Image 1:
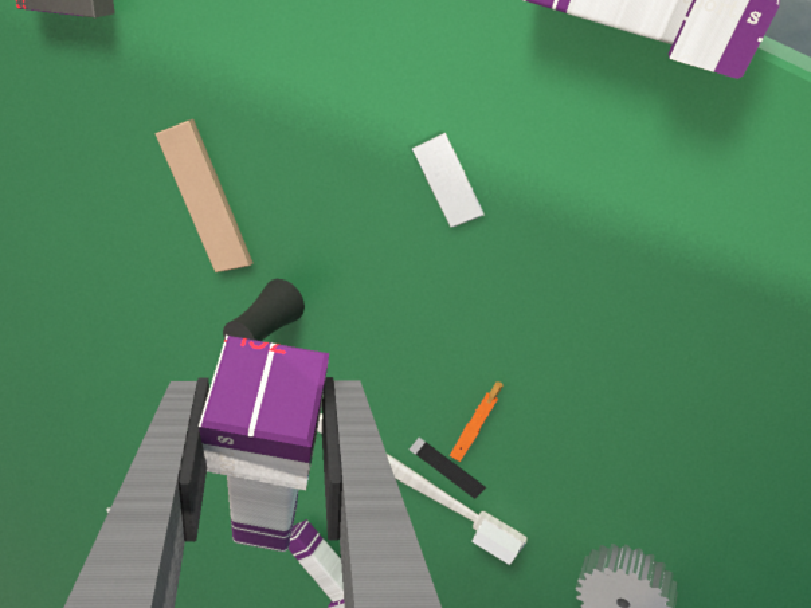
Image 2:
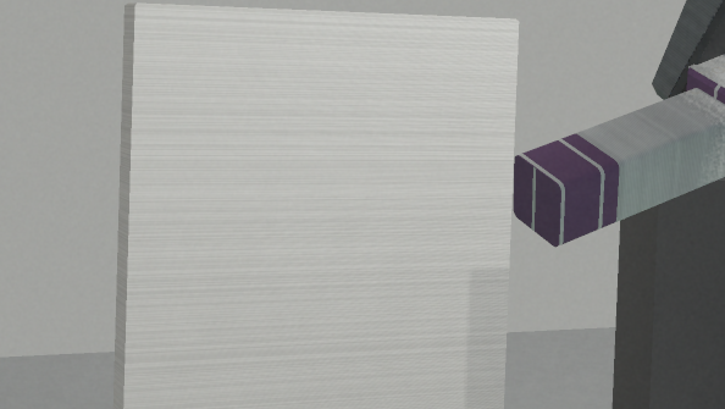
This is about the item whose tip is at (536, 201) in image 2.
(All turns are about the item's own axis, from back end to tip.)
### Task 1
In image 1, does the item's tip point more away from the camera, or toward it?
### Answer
Away
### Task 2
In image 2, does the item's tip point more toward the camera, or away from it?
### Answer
Toward
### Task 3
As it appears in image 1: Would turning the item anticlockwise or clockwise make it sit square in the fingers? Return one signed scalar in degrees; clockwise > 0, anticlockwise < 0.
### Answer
-11
